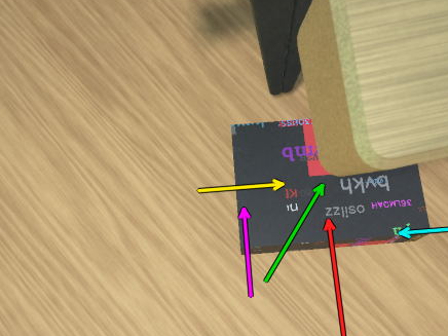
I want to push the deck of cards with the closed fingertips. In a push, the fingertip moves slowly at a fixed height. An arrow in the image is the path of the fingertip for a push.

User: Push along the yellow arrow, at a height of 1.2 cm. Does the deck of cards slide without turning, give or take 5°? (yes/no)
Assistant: yes
